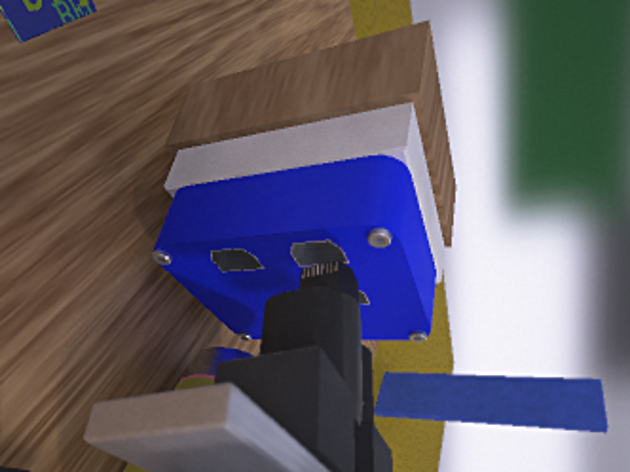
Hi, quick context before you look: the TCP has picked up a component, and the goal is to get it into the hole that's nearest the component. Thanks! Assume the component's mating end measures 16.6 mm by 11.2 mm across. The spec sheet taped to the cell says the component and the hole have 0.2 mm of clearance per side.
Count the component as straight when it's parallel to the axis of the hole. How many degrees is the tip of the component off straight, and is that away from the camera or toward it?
8°, away from the camera
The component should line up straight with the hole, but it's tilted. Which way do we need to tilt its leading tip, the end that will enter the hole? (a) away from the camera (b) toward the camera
b
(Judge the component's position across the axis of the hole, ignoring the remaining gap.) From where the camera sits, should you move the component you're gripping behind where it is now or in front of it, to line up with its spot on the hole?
Behind
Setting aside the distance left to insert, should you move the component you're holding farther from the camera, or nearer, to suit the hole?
Farther
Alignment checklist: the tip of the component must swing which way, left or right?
right
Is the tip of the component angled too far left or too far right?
Too far left
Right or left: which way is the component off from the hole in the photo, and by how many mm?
Right, 4.3 mm
